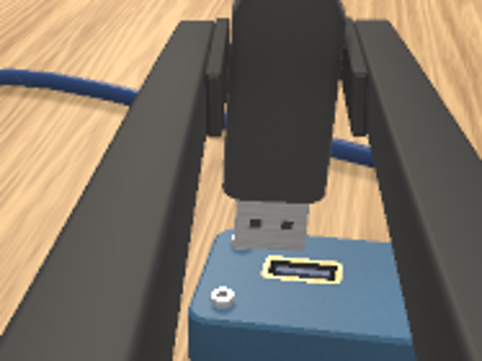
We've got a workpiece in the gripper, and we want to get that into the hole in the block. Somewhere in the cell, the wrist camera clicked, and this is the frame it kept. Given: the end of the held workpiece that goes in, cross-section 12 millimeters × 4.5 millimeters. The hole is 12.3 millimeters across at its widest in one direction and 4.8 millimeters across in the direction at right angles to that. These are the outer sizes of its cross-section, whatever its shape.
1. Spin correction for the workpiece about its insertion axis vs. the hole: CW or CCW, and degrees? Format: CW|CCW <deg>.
CW 9

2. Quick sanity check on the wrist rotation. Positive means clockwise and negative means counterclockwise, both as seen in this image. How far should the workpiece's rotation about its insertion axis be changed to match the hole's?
9°

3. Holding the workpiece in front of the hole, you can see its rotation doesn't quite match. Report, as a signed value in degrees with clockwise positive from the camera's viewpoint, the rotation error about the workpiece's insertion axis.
-9 degrees

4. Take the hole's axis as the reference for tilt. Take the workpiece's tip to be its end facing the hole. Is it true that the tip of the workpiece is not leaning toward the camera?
Yes

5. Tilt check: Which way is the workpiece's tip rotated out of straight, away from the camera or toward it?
The tip is rotated 10° away from the camera.

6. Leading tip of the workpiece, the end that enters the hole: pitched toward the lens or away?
Away

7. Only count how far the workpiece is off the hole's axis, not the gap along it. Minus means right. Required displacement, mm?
-5.9 mm

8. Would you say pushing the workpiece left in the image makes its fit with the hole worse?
Yes

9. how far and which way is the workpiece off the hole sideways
5.9 mm left

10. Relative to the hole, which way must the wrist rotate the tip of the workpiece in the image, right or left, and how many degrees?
Right, 4 degrees

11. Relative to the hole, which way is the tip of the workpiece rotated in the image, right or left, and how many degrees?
Left, 4 degrees

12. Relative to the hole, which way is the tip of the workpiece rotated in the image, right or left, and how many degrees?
Left, 4 degrees

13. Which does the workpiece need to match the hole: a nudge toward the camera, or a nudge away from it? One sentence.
It needs a nudge away from the camera.

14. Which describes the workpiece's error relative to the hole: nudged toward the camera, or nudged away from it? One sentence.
It's nudged toward the camera.

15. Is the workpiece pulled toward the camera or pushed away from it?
pulled
